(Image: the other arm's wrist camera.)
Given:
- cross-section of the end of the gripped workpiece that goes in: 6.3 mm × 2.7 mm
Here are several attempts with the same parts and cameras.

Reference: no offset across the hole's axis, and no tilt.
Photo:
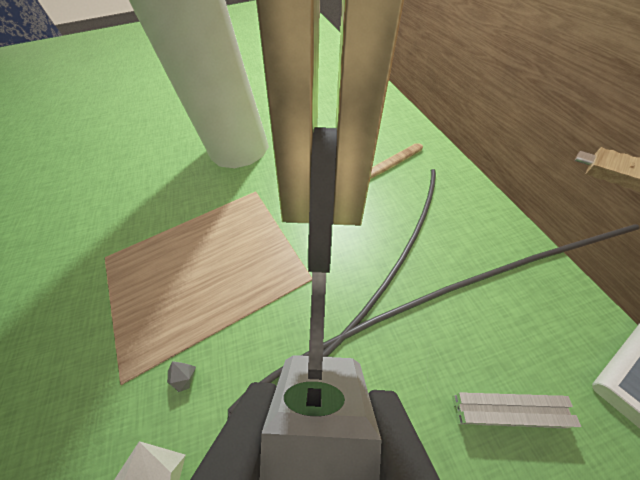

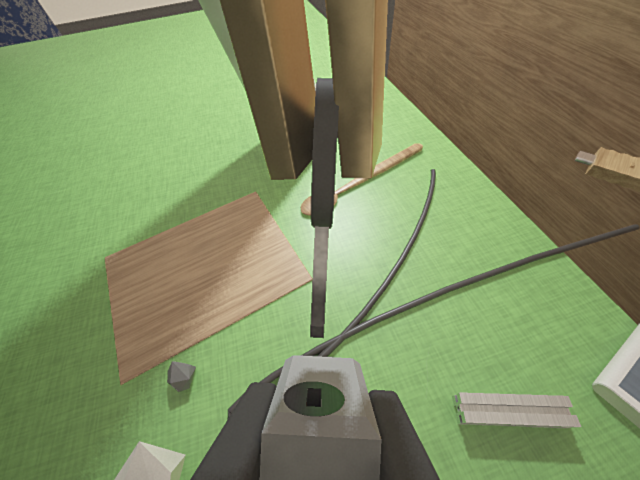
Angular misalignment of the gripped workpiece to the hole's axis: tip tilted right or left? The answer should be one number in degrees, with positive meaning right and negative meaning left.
0
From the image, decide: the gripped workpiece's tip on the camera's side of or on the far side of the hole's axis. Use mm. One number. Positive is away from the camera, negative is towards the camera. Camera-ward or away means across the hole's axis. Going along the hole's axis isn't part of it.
0
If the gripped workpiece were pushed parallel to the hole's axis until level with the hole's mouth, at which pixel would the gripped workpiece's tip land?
(314, 397)
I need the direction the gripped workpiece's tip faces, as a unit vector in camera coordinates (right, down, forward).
[-0.05, 1.00, 0.01]

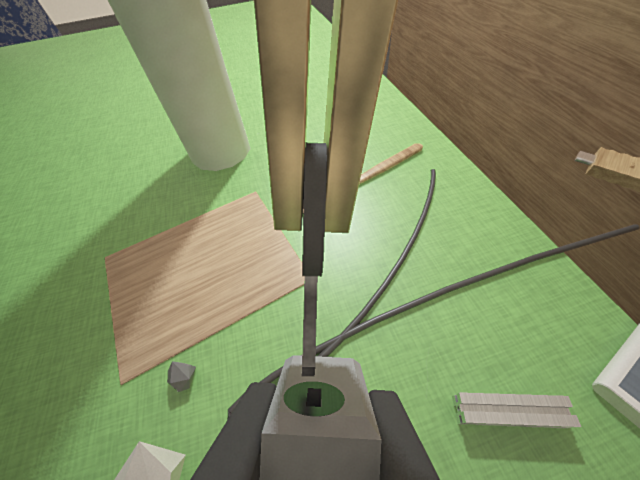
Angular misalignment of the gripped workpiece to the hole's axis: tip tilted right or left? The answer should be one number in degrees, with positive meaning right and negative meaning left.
1
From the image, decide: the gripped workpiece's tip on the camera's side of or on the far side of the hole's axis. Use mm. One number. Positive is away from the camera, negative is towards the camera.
4
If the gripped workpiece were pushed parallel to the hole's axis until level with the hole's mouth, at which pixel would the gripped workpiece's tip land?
(307, 386)
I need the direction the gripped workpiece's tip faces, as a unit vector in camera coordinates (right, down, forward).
[-0.03, 1.00, 0.00]

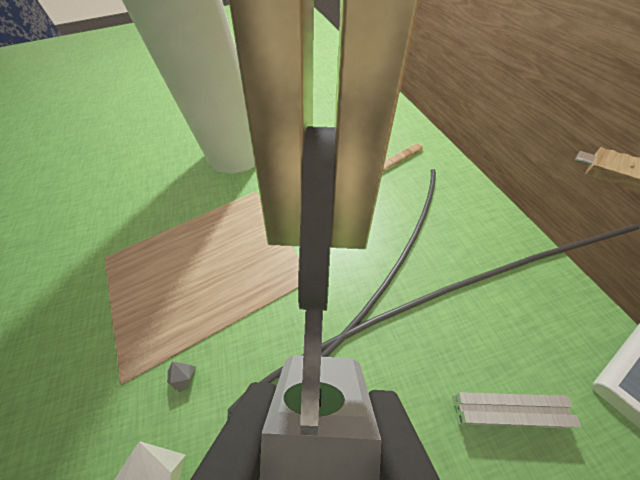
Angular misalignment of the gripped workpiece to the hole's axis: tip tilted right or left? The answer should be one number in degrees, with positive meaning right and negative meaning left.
0
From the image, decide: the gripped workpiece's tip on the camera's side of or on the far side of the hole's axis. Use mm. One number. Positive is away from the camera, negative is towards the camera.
-10
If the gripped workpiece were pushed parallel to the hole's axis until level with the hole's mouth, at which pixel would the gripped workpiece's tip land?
(309, 431)
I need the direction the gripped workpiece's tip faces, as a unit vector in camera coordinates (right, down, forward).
[-0.04, 1.00, 0.01]
